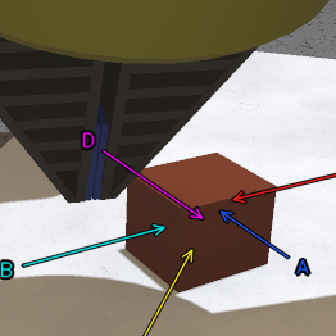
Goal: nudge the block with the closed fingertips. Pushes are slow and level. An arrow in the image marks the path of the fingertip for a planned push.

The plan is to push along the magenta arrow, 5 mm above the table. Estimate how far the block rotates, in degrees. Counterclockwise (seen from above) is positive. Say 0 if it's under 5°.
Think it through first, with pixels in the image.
The push goes from (103, 150) to (202, 218).
In the image, it goes mostly right.
The center of mass is at (198, 218). Projected to the push's height, it's at (197, 237).
The push's line passes above the center of mass.
Pushing right, above the center of mass, turns it clockwise.
Answer: -15
